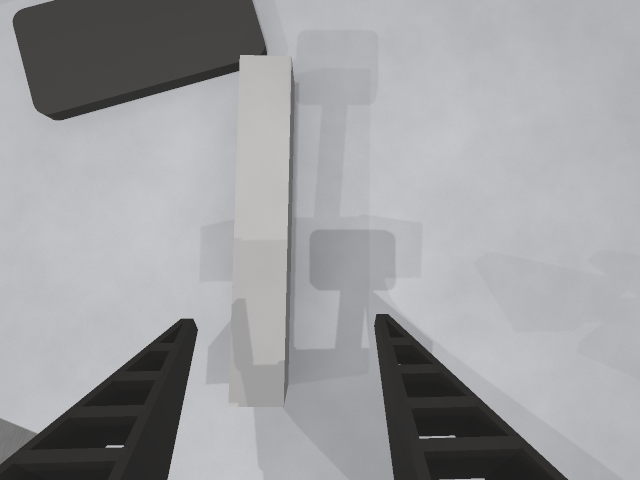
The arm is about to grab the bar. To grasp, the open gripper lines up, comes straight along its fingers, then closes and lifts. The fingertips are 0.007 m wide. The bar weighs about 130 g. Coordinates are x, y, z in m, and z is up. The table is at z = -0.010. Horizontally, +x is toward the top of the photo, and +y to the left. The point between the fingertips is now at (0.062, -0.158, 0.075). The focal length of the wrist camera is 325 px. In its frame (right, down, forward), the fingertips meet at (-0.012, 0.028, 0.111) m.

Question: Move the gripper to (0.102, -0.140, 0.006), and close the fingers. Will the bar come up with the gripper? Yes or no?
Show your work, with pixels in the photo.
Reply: Open fingertips: (209, 228) and (319, 226)
Their height above the table: 0.016 m
Way in: clear.
The fingers overlap it by 0.022 m from their tips.
Width at the pads: 0.028 m
Once gripped, the pads press on it head-on.
Weight: about 130 g
Center of mass: (265, 227)
The pads can hold that.
Answer: Yes

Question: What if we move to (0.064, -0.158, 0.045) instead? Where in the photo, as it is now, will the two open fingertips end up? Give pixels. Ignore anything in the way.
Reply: (220, 306) and (361, 303)

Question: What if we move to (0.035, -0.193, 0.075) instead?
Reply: (297, 405) and (478, 400)

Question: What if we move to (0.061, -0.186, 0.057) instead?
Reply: (283, 317) and (436, 313)

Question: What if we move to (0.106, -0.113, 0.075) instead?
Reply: (68, 195) and (246, 193)

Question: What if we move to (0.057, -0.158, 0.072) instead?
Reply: (199, 337) and (373, 333)

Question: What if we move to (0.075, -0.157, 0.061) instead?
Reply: (207, 283) and (365, 280)

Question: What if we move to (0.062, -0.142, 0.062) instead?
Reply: (165, 317) and (325, 313)

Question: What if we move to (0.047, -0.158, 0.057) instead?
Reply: (211, 353) and (366, 349)
